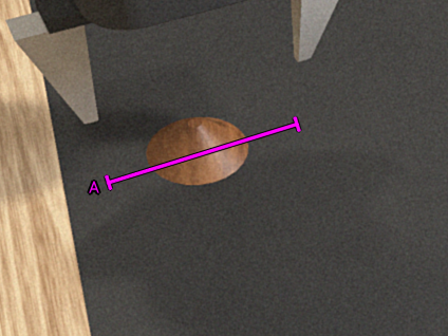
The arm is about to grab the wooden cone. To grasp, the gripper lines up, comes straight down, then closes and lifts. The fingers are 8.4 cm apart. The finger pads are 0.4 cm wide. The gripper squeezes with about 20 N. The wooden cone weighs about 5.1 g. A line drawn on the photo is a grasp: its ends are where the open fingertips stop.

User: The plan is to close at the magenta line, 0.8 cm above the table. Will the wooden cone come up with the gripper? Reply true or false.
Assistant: false
